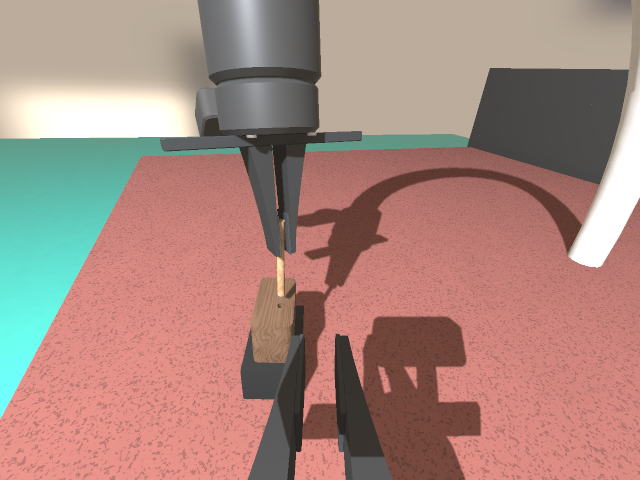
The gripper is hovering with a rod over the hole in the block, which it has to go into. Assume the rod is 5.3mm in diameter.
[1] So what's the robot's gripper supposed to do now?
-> It's lined up and straight, so push it straight in.

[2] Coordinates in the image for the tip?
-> (281, 294)

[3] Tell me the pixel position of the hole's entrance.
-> (281, 305)

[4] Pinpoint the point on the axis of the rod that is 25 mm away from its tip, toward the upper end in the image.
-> (280, 265)

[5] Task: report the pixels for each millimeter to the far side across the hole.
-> 0.9

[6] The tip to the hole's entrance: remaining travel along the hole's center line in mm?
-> 10.7 mm

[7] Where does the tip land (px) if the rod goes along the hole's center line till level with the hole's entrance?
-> (281, 305)
